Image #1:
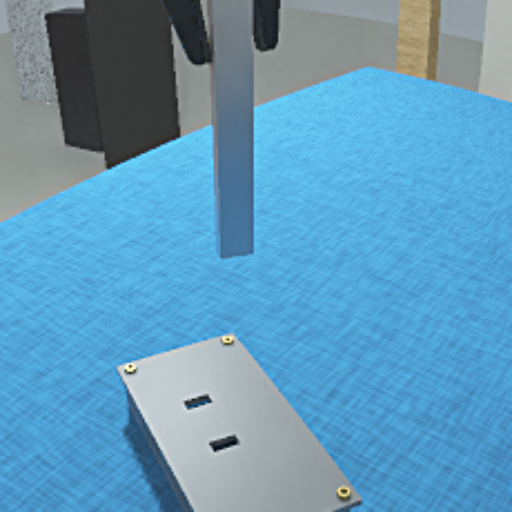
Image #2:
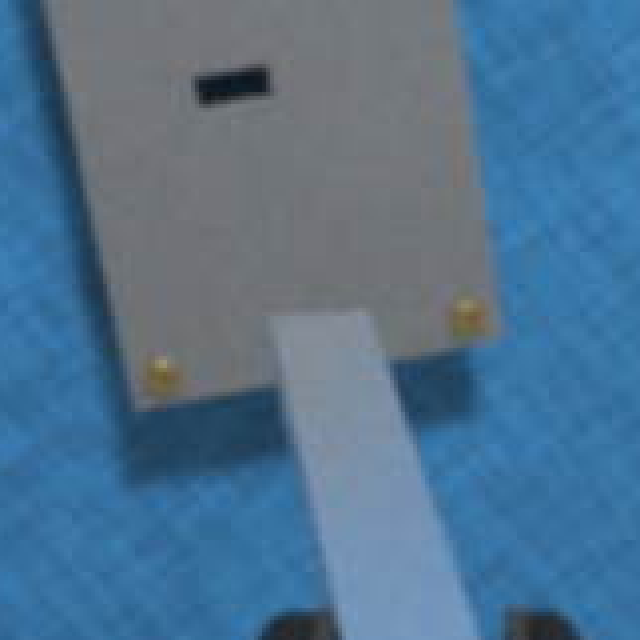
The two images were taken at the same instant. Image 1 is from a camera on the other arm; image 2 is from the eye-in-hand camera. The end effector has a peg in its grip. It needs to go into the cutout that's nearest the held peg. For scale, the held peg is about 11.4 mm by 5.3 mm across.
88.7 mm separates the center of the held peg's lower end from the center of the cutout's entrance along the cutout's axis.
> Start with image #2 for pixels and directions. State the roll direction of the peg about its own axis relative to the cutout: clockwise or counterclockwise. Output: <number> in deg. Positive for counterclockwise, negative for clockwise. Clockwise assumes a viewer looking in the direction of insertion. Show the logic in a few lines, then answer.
Across its tip, its midline runs from (275, 334) to (361, 329)
Matched to the cutout, that would run from (276, 340) to (360, 323)
So it's rolled about 8° clockwise
So: -8
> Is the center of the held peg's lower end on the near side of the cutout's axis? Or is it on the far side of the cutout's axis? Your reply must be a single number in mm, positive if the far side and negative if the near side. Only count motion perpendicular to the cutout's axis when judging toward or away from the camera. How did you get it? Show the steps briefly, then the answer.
Image #2: tip at (318, 331), cutout at (233, 89)
Image #1: tip at (234, 254), cutout at (224, 443)
Let g be the gap along the axis, d the offset away from image #2's camera, and s the offset to the right in image #2
s ≈ 4.6 mm
In image #2 it looks 29.0 mm out along the axis: 0.3 g + 0.95 d - 0.02 s = 29.0
In image #1 it looks 62.2 mm out along the axis: 0.7 g - 0.65 d + 0.29 s = 62.2
Solving: g = 89.2 mm, d = 2.4 mm
So: 2.4
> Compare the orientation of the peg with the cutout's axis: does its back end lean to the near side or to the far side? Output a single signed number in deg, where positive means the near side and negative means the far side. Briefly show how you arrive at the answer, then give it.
Tip at (318, 331)
50 mm back along its center line: (378, 547)
If it were straight, that would be at (367, 550)
The difference has a component of 0.4 px to the near side
At about 9.38 px/mm, that's 0.4 / 9.38 = 0.0 mm
Its back end leans asin(0.0 / 50) = 0° that way
So: 0
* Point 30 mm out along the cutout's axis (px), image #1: (223, 388)
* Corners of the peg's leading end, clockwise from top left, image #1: (218, 253), (247, 249), (250, 255), (221, 259)
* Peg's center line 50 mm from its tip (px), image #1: (232, 109)
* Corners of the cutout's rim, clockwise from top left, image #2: (192, 78), (267, 65), (273, 99), (199, 113)
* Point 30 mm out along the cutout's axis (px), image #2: (244, 152)
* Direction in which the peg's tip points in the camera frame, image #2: [-0.16, -0.36, 0.92]
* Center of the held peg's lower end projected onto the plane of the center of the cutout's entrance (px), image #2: (266, 98)
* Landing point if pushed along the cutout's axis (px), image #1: (237, 443)
